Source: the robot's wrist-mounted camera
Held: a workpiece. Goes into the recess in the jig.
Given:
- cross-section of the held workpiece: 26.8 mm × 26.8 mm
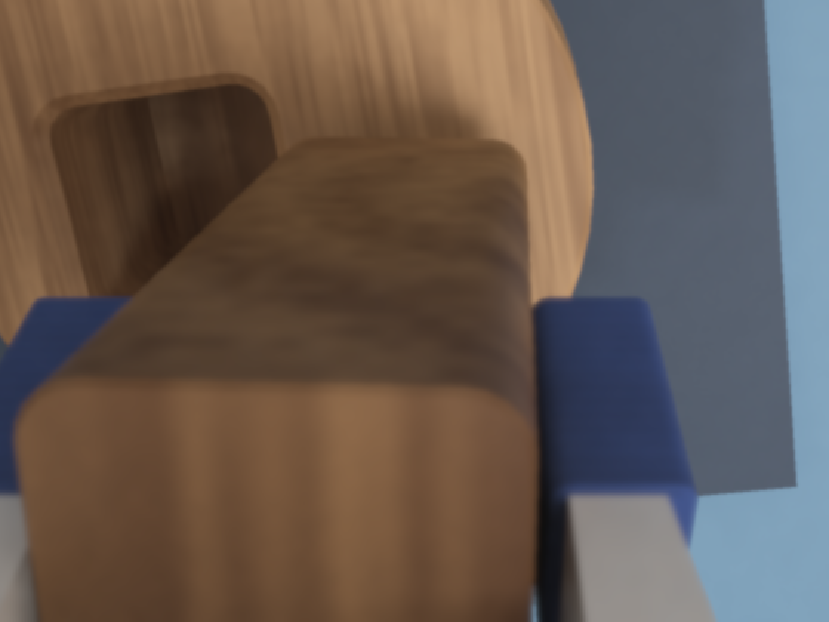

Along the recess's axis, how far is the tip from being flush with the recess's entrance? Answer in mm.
9.4 mm
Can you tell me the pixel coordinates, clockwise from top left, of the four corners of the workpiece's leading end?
[283, 139], [524, 142], [519, 367], [294, 361]
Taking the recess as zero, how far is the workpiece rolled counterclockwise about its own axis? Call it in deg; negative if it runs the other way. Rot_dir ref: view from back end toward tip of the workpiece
-9
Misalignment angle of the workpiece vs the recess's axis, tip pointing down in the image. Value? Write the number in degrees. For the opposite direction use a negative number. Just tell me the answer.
-1
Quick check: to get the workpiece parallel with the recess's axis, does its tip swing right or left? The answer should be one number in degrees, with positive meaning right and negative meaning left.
1
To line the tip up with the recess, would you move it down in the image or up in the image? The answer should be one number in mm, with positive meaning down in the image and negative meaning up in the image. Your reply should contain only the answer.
-2.4
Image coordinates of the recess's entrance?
[171, 210]
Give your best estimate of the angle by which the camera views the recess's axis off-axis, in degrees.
24
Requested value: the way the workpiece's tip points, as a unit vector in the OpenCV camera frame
[0.05, -0.30, 0.95]
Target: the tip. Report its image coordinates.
[404, 256]
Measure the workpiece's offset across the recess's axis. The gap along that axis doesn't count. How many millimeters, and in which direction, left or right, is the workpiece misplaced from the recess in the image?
29.5 mm, right
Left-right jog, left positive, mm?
29.5 mm
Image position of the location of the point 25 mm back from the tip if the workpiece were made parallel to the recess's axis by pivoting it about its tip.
[369, 334]
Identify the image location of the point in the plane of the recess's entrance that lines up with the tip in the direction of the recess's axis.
[414, 234]
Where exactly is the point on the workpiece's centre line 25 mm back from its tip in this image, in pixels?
[376, 337]
